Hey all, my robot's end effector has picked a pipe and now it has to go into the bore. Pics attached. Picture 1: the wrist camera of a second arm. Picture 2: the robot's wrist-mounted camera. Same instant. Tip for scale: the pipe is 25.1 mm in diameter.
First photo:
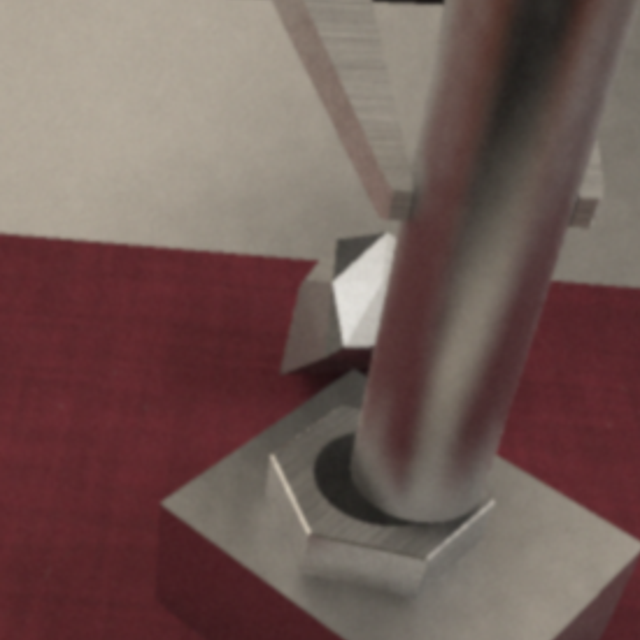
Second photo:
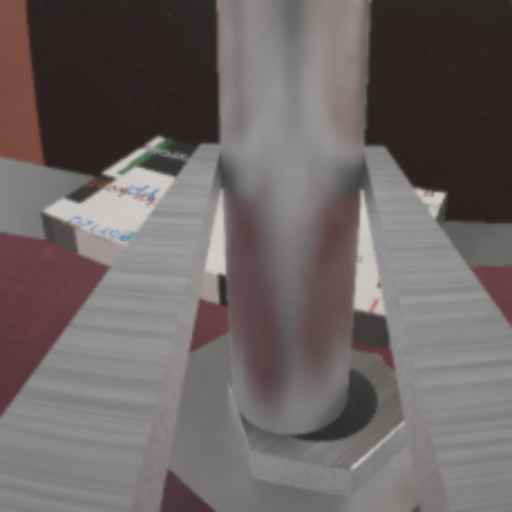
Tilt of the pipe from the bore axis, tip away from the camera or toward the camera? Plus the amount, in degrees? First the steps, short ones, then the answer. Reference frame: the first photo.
If it were straight, the pipe would be seen about 47° from end-on
It's seen about 47° from end-on
Its tail end leans 47 - 47 = 0°
Answer: 0 deg
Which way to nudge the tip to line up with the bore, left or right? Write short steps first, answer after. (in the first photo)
Tip at (417, 474), bore at (381, 477)
Gap along the axis ≈ 1.7 mm
Pushed straight in, it lands at (415, 480)
Its miss has a component of 33.8 px right
Scale that way ≈ 5.37 px/mm
Offset = 33.8 / 5.37 = 6.3 mm
Answer: Left
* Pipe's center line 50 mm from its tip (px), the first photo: (475, 248)
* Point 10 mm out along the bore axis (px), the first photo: (390, 438)
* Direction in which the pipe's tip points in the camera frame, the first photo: [-0.04, 0.69, 0.72]
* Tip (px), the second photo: (290, 393)
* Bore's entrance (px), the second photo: (319, 399)
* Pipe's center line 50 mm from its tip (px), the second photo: (291, 209)
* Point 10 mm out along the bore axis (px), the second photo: (320, 369)
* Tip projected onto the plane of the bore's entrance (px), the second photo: (290, 397)
